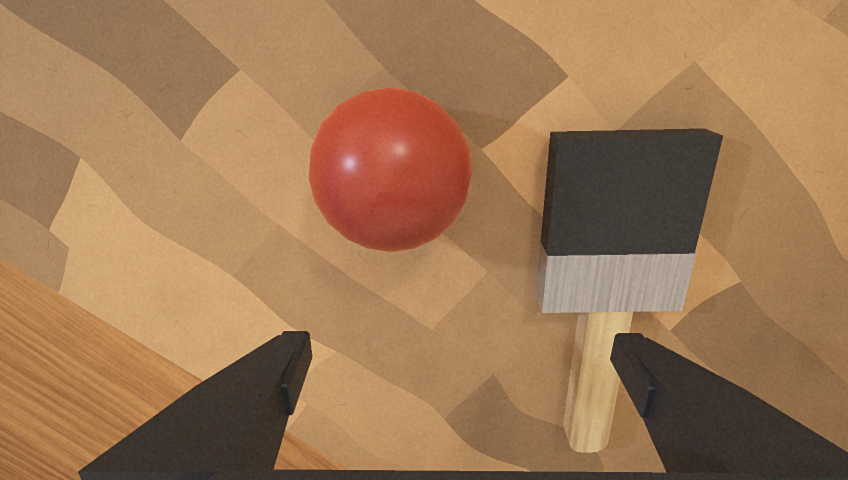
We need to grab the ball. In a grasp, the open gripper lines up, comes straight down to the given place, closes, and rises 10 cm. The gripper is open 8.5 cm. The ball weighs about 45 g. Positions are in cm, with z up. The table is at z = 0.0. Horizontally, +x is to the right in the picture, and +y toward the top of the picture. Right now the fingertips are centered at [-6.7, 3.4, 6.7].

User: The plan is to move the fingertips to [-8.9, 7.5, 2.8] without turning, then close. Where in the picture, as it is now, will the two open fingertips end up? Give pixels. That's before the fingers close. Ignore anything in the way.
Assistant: [256, 163] and [520, 164]

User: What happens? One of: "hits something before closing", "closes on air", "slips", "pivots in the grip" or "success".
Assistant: success

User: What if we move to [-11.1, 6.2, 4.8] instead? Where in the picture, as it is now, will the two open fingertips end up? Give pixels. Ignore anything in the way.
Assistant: [166, 225] and [454, 226]

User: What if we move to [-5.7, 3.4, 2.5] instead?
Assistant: [364, 272] and [597, 273]

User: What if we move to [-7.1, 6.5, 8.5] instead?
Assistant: [262, 280] and [644, 282]

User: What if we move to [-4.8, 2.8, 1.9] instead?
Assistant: [390, 277] and [613, 278]

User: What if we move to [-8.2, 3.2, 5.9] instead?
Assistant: [269, 331] and [552, 333]

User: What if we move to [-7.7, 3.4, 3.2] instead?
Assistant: [305, 282] and [548, 284]

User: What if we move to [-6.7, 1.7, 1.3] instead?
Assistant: [345, 294] and [557, 295]
